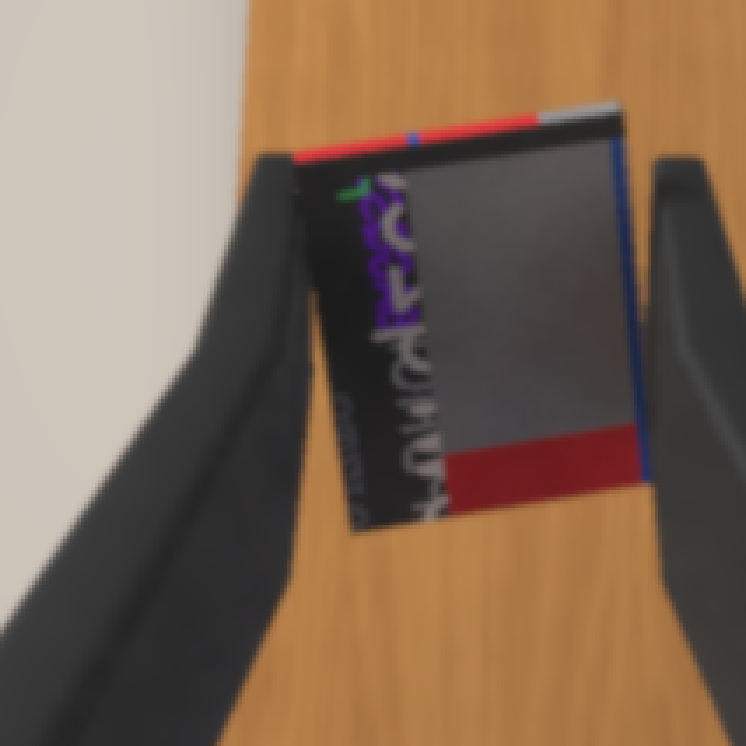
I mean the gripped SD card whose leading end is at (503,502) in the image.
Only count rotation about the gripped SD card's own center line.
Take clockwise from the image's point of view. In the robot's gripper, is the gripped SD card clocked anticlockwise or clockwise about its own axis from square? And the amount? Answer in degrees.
8° anticlockwise
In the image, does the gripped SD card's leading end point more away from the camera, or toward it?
Away
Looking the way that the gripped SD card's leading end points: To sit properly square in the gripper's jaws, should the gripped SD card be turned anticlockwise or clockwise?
Clockwise
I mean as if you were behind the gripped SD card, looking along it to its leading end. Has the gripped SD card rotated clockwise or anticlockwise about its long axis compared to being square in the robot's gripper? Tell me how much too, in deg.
8° anticlockwise
